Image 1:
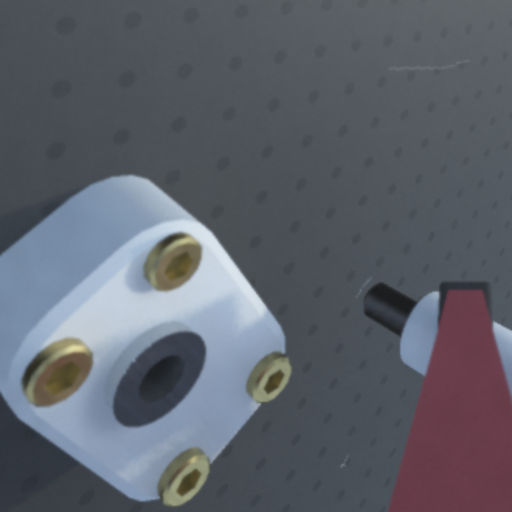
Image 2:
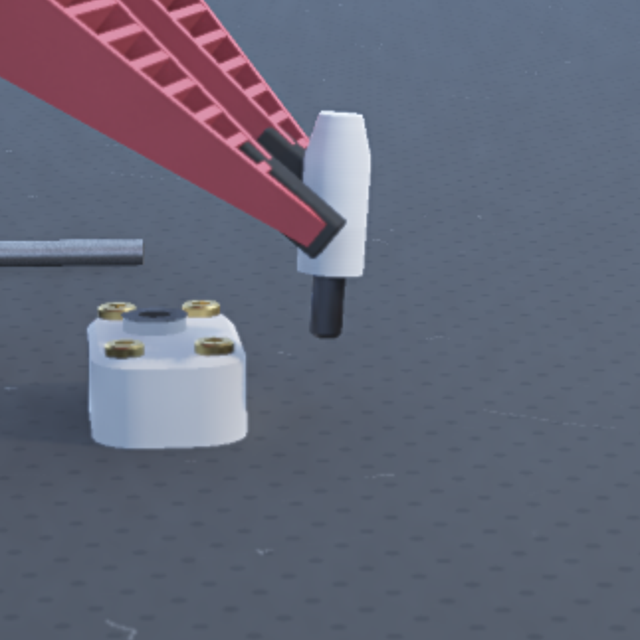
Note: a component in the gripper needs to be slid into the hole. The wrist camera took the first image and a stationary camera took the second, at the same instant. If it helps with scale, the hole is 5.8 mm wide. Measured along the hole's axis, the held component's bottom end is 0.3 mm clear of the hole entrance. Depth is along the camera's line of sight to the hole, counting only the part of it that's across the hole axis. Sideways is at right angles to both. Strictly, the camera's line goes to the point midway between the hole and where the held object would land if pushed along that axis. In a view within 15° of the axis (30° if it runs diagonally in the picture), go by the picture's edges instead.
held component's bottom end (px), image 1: (371, 297)
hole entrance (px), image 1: (161, 378)
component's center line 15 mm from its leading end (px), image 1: (444, 339)
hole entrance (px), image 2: (154, 314)
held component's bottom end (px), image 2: (325, 337)
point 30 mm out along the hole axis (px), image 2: (151, 144)
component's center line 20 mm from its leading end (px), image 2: (333, 218)
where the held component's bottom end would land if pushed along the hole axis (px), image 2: (325, 338)
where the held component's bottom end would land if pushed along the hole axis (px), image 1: (370, 296)
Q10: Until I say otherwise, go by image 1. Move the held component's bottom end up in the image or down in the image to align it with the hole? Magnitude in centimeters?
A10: down, 2.44 cm
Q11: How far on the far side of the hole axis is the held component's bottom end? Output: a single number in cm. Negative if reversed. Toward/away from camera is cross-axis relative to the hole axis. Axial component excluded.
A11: 2.68
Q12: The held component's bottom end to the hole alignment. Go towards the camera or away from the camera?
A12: towards
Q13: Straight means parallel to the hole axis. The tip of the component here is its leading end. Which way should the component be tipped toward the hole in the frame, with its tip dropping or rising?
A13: rising
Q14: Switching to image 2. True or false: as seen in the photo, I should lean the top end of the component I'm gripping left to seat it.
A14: True
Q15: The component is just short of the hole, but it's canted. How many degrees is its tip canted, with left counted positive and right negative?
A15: +5°
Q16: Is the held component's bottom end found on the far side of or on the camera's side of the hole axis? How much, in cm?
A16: camera's side, 2.17 cm
